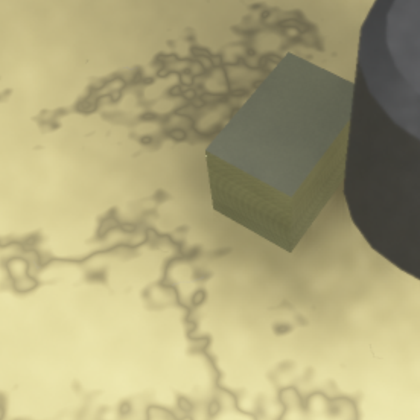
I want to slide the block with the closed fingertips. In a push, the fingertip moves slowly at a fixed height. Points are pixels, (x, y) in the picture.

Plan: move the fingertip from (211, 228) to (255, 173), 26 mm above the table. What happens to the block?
It slides along with almost no turn.
